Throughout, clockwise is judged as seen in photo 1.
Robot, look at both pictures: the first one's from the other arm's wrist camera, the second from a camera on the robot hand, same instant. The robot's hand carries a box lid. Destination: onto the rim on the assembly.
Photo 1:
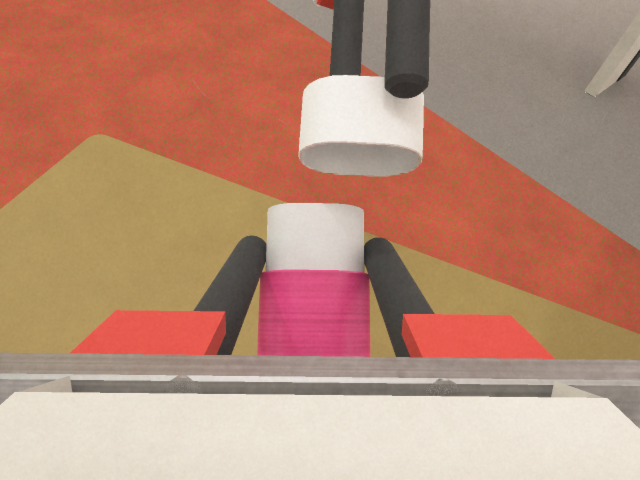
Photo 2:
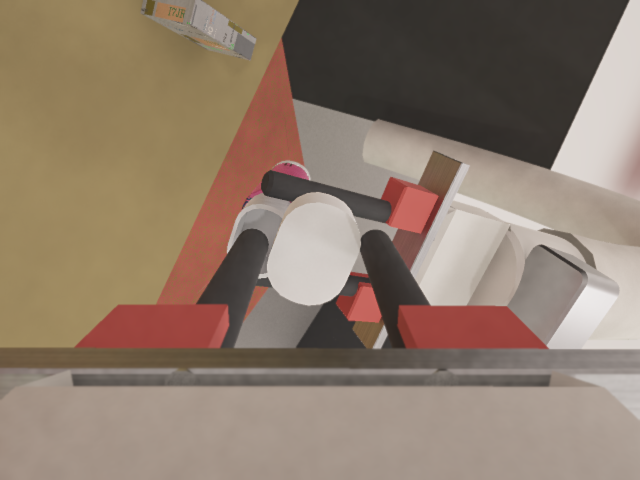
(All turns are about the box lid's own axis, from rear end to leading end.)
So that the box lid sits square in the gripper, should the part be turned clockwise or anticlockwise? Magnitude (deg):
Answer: 22° clockwise
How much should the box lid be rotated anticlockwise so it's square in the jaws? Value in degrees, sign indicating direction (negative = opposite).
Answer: -22
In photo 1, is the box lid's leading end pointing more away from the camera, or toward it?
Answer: toward
